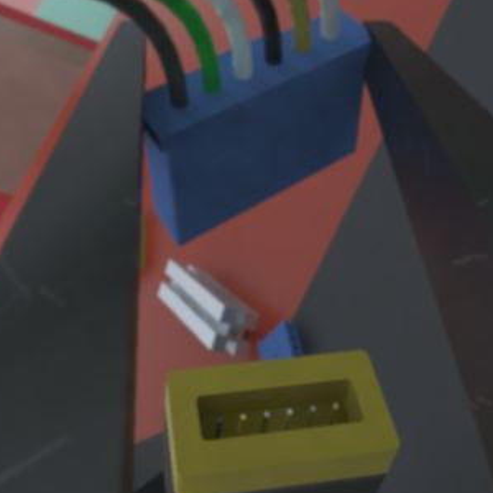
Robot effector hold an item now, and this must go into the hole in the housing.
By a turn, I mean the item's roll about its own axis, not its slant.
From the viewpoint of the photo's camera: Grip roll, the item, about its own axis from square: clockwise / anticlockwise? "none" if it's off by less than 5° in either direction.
Anticlockwise

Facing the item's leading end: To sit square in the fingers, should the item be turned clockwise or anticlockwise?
Anticlockwise

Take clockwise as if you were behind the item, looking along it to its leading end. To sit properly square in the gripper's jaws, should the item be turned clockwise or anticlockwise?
Clockwise

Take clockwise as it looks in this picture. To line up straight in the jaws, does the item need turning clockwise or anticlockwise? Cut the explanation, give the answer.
Clockwise
